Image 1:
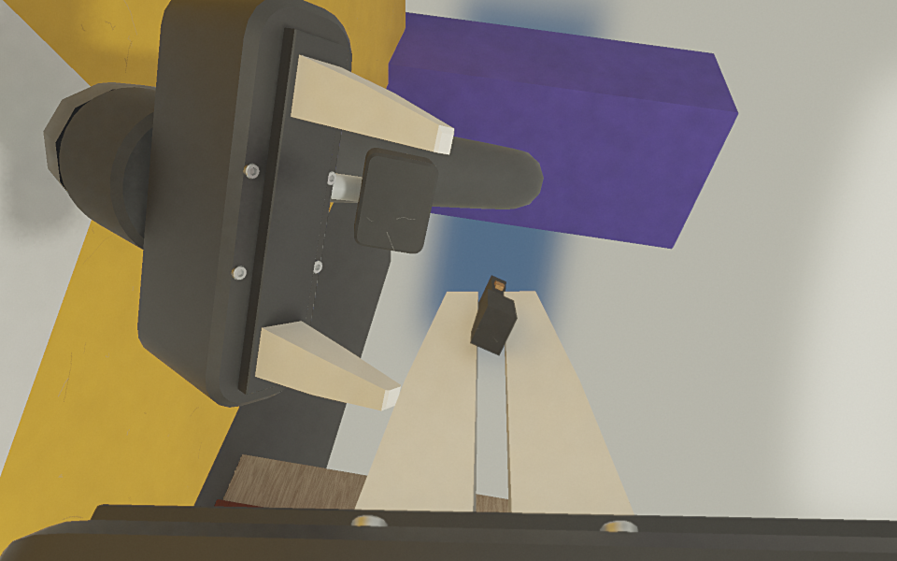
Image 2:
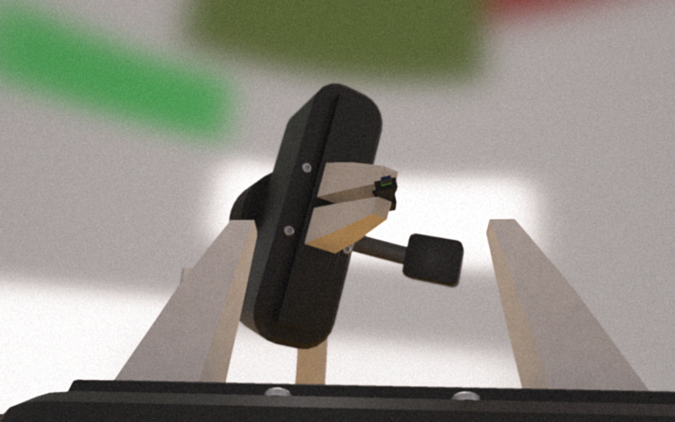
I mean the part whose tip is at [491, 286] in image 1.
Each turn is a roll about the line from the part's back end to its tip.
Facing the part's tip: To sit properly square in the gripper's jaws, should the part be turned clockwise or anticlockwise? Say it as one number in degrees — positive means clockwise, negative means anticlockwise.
25
